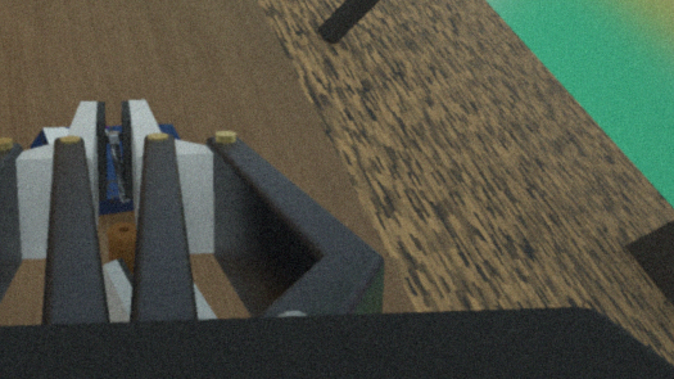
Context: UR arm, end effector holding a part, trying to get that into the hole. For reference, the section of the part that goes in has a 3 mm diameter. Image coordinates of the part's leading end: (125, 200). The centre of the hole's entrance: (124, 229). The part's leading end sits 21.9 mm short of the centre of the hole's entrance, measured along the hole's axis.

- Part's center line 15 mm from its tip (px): (116, 152)
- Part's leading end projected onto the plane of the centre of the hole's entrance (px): (126, 265)
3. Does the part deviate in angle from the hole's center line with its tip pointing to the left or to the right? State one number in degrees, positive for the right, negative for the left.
+9
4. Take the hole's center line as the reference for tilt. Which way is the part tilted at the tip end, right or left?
Right
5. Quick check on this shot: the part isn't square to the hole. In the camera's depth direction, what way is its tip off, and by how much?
Toward the camera, 6°
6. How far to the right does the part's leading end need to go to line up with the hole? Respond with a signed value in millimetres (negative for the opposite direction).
-0.6
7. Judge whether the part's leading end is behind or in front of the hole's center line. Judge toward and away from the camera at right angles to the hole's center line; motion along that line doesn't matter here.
In front
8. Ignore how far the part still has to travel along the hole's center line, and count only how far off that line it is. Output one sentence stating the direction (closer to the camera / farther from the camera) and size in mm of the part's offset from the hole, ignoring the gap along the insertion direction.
The part is 21.5 mm closer to the camera.
